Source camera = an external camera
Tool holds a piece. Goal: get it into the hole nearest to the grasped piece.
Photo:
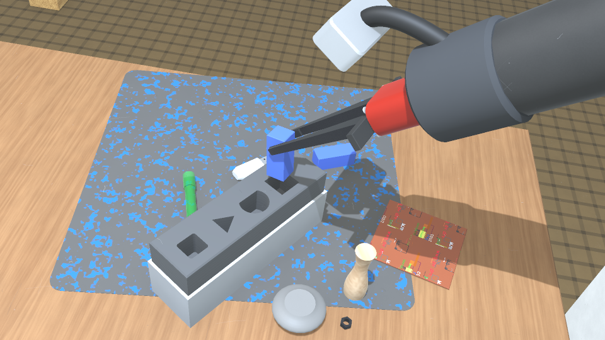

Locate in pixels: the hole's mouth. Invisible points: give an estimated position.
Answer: [281, 181]
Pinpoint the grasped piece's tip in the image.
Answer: [280, 173]
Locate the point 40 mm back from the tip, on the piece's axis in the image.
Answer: [280, 138]
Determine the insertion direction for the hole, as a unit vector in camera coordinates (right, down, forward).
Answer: [-0.10, 0.69, 0.71]
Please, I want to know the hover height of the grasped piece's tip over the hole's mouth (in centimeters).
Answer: 0.93 cm
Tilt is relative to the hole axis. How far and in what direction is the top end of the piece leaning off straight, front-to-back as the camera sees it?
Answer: 6° away from the camera
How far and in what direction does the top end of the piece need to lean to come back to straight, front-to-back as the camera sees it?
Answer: 6° toward the camera
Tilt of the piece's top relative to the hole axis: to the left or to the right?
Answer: left
